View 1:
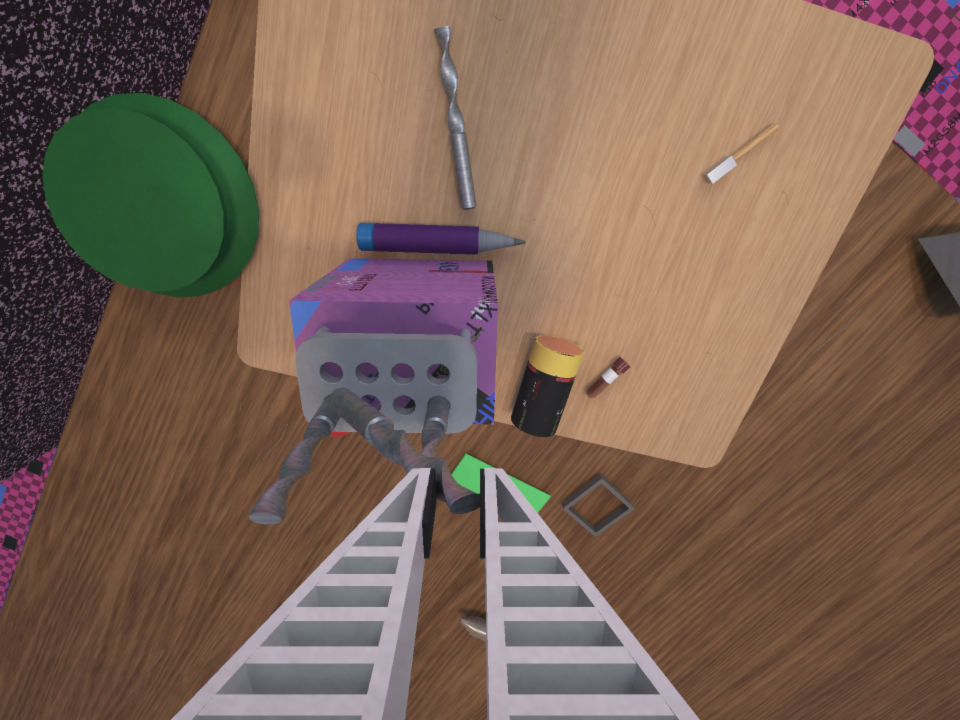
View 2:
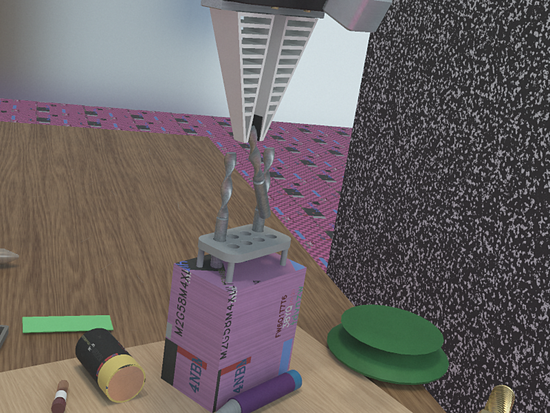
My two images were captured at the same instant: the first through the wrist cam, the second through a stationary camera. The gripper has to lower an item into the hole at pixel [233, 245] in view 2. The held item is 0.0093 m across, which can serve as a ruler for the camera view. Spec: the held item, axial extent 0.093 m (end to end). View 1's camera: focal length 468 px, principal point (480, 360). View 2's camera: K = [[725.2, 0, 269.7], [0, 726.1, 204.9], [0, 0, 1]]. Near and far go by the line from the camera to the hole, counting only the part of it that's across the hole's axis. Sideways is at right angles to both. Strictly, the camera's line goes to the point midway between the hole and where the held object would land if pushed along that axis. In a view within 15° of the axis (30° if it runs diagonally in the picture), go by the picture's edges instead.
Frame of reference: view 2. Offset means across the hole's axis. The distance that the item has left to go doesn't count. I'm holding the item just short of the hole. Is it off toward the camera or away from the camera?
It's off away from the camera.
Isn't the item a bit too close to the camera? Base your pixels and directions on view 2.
No
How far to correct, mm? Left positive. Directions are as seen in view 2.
21 mm
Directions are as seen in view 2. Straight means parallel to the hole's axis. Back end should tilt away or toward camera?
away
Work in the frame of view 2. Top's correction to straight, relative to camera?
32° away from the camera.
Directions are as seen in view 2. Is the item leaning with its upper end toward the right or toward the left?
Its upper end is leaning toward the left.
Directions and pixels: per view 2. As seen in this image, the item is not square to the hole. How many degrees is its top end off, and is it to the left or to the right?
13 degrees, to the left
